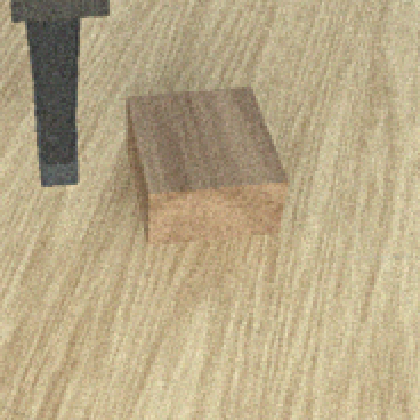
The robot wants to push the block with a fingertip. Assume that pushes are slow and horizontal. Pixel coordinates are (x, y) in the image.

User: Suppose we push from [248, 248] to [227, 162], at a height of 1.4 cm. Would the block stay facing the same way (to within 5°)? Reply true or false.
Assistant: false
